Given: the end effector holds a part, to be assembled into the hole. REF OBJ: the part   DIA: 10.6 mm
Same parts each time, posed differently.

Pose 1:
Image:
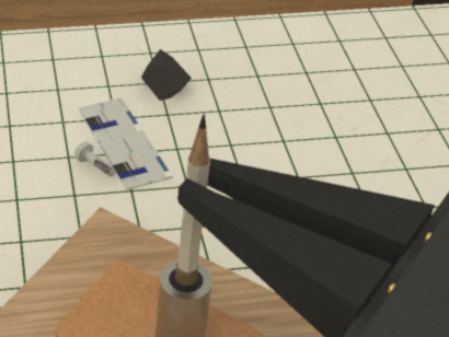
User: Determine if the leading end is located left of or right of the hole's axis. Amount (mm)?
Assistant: 0 mm

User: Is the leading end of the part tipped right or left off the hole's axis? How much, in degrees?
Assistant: 0°

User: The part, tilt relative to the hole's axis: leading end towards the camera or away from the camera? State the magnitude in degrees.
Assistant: 0°

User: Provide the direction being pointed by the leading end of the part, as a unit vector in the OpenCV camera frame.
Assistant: [-0.02, 0.73, 0.68]

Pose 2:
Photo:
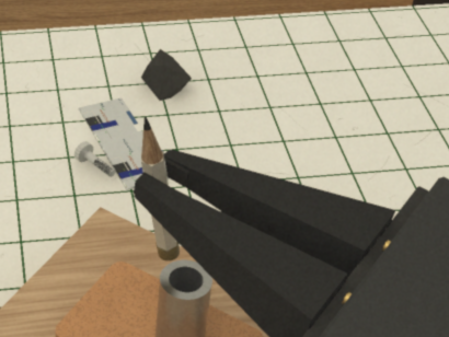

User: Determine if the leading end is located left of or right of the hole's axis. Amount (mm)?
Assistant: left, 9 mm

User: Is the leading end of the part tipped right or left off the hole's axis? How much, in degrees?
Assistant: right, 8°

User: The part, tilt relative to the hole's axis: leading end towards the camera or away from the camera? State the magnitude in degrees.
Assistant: away, 12°

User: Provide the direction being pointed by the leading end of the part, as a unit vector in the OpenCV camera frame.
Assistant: [0.14, 0.58, 0.80]

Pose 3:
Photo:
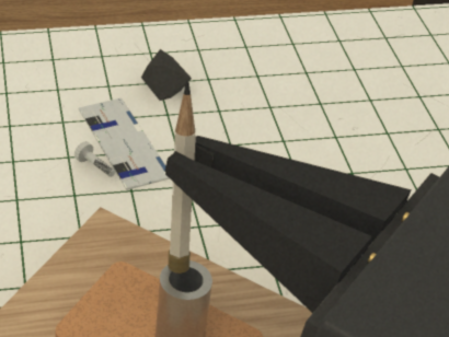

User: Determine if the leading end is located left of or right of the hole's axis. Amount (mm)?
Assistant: left, 4 mm

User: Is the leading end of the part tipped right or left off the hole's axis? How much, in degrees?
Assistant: right, 2°

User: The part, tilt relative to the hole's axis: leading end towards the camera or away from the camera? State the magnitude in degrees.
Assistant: towards, 10°

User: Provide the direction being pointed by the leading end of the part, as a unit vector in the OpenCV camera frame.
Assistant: [0.00, 0.84, 0.55]

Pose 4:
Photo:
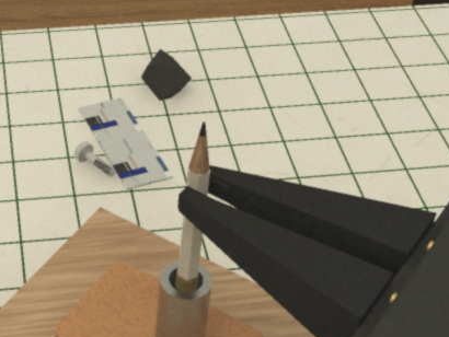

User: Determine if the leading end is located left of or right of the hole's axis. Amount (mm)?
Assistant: 0 mm

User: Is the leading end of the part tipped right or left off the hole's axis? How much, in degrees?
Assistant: 0°

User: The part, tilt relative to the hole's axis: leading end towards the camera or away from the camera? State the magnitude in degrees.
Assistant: 0°

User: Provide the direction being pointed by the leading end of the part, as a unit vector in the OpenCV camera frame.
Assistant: [-0.02, 0.73, 0.68]

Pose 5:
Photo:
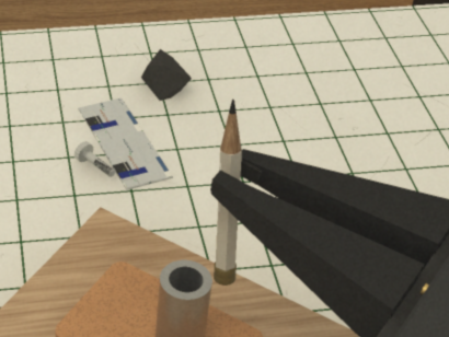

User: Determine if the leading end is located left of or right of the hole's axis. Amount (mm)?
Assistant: right, 18 mm

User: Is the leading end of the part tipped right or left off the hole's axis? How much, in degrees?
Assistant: right, 4°

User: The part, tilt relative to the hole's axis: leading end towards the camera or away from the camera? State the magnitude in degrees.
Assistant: towards, 6°

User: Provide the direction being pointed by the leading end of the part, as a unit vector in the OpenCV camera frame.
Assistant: [0.04, 0.80, 0.60]
